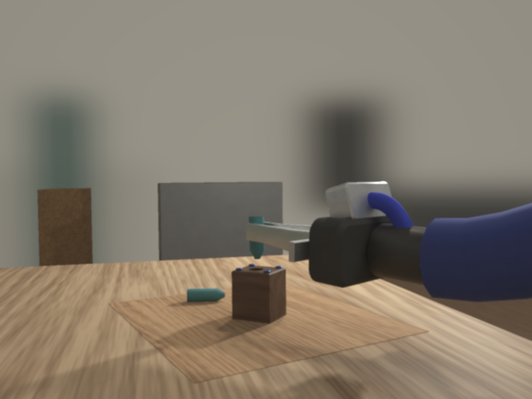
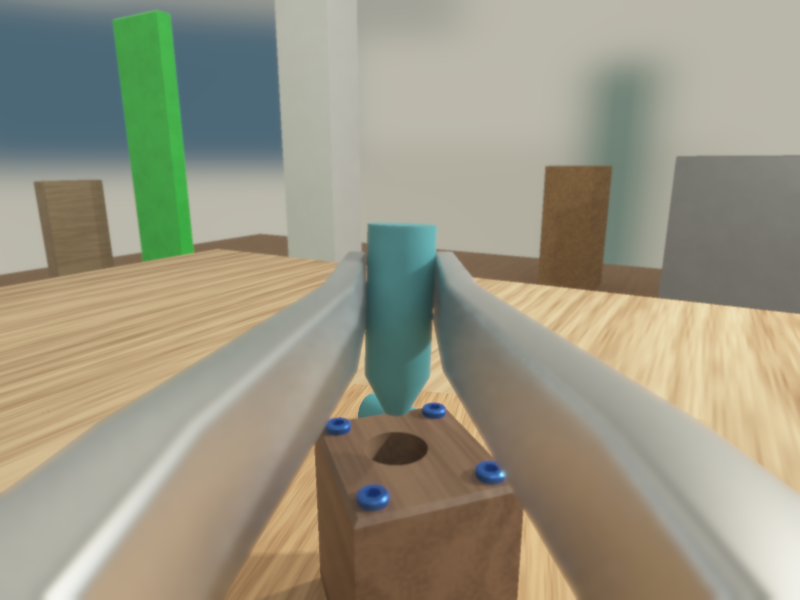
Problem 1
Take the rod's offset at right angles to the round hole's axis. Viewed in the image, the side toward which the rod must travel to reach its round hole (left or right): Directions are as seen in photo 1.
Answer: Left
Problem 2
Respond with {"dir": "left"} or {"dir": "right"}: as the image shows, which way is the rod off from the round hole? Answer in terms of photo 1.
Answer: {"dir": "right"}
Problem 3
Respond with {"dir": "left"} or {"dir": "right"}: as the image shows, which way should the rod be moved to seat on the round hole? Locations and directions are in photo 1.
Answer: {"dir": "left"}
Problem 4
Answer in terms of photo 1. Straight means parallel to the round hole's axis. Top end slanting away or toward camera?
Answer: away
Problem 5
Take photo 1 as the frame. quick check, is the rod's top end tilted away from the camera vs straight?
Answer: yes
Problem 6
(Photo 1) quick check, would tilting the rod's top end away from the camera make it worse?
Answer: yes
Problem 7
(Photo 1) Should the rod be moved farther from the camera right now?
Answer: Yes
